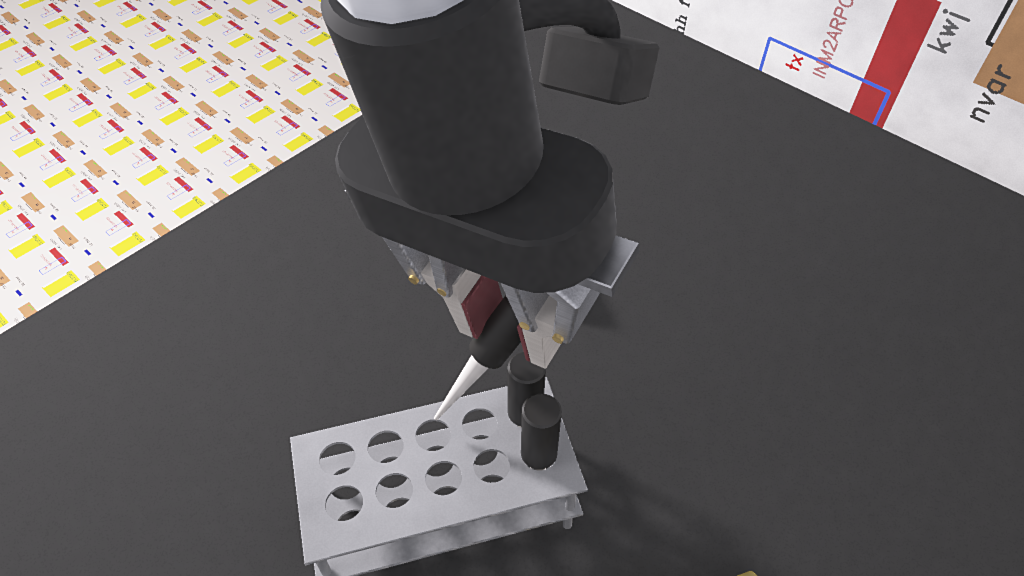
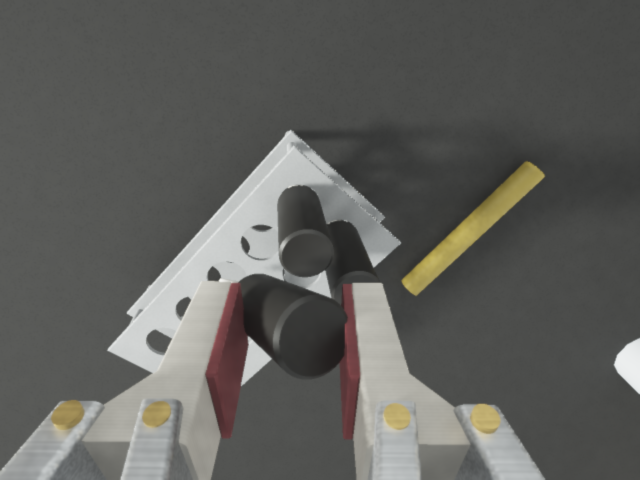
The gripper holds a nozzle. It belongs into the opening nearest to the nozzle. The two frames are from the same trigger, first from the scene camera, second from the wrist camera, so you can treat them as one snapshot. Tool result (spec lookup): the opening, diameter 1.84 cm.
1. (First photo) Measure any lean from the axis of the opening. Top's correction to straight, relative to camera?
5° toward the camera.
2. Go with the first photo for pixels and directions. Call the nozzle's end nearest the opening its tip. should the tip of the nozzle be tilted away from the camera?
yes
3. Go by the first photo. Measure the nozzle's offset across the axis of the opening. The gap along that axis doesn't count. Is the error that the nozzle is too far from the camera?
Yes
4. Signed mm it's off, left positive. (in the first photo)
-2.6 mm
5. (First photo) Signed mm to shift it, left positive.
2.6 mm
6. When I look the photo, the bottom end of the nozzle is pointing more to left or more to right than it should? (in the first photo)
left
